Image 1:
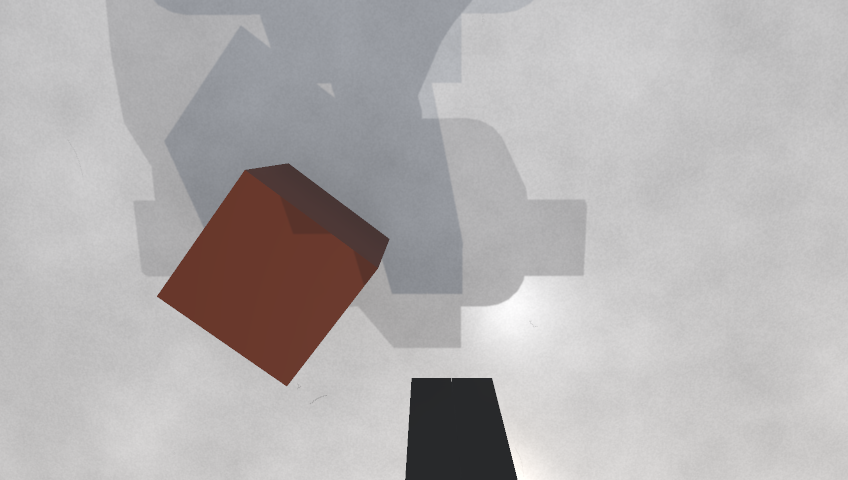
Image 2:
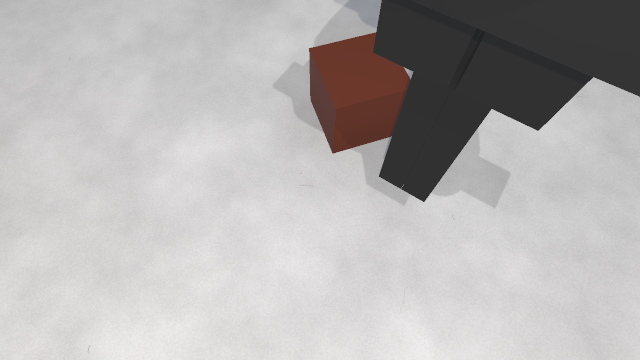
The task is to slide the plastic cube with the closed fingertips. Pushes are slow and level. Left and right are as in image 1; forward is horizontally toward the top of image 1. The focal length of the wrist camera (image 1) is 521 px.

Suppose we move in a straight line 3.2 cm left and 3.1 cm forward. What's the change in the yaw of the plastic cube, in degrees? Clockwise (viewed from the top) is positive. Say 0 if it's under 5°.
-13

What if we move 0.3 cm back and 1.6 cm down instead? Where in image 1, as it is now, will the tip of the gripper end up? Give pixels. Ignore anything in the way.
[448, 385]
